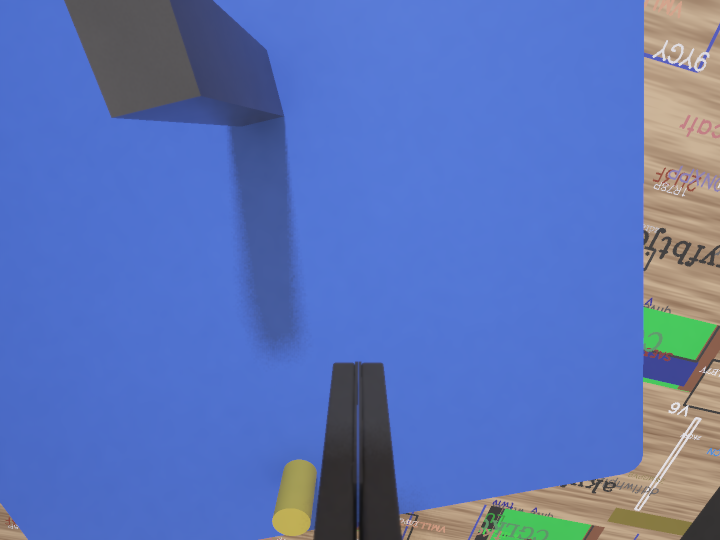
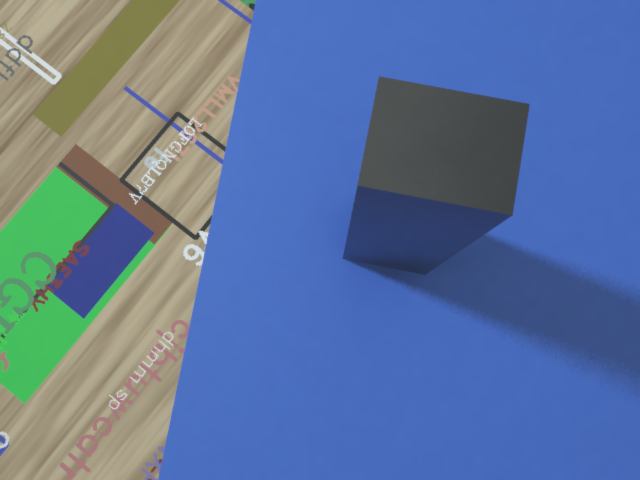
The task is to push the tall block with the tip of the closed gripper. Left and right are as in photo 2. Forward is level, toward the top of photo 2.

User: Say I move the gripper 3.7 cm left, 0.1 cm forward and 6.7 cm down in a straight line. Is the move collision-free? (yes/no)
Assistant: yes
